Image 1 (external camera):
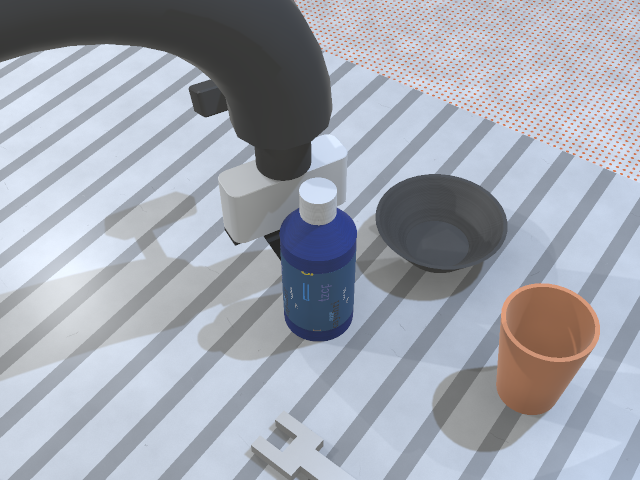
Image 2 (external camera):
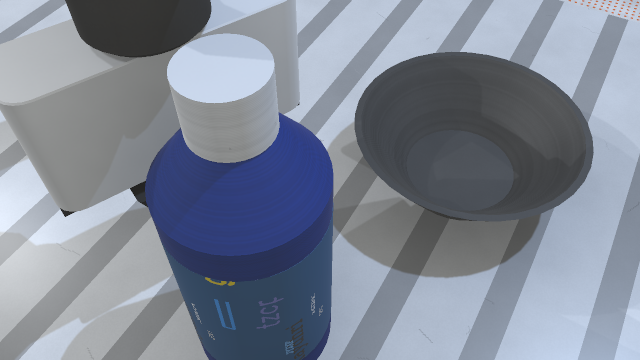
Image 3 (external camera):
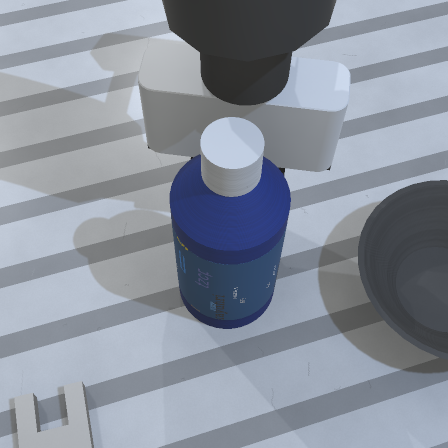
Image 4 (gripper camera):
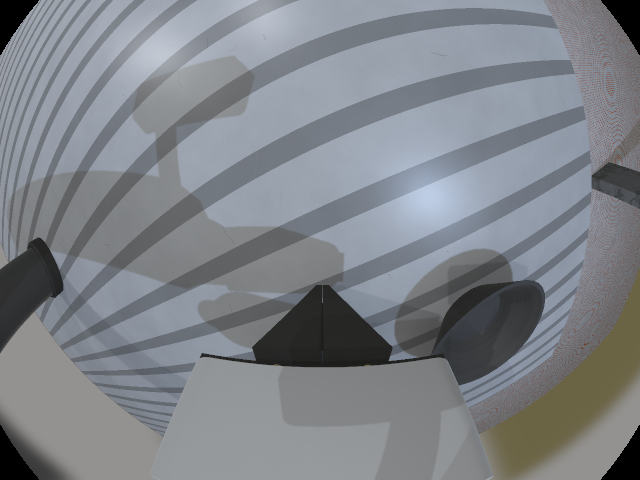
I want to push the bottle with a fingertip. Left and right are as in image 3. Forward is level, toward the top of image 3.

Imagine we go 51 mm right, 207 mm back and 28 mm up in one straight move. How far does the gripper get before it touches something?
About 6 mm
